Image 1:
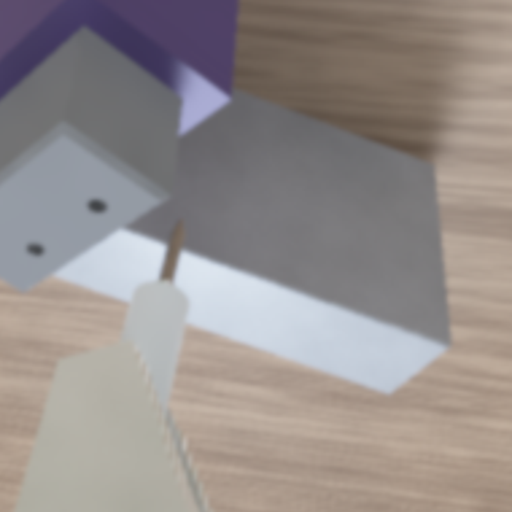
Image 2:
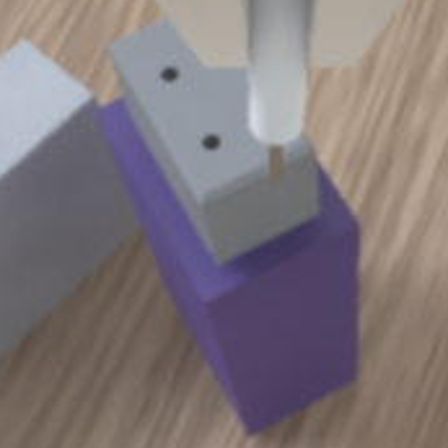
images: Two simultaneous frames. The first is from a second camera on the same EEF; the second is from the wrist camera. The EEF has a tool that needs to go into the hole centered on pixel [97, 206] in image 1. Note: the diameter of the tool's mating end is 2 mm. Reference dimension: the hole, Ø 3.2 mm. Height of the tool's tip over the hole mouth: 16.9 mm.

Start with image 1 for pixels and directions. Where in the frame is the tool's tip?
(181, 219)
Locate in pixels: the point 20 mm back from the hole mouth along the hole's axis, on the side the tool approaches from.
(79, 308)
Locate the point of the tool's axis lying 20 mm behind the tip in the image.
(152, 335)
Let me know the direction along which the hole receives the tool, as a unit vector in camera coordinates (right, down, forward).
[0.19, -0.75, 0.63]
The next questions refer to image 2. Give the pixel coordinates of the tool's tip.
(275, 185)
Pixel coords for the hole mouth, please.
(211, 142)
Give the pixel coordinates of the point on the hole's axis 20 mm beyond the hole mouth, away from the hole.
(194, 68)
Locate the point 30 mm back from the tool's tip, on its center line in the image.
(278, 40)
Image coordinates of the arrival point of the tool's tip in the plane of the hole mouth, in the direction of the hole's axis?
(282, 240)
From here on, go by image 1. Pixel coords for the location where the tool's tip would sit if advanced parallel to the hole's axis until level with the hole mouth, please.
(191, 130)
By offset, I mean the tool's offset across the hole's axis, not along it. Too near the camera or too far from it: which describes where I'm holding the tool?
Too near the camera.
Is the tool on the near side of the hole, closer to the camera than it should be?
Yes
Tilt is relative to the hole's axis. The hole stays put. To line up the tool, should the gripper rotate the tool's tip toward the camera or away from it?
Rotate the tip 2.7° toward the camera.
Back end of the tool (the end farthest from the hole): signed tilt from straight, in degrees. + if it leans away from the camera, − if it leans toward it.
-2.7°
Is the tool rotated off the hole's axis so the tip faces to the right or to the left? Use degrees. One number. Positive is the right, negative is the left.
5.6
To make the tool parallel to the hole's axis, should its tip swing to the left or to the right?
Left
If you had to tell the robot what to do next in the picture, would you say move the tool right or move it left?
I'd say move it left.
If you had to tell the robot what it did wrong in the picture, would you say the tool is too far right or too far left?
I'd say it's too far right.
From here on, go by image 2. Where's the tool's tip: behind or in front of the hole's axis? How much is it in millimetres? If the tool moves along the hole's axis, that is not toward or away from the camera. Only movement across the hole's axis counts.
In front, 21 mm
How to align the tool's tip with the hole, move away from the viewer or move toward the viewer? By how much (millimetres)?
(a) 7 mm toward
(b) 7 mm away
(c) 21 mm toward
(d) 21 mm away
d
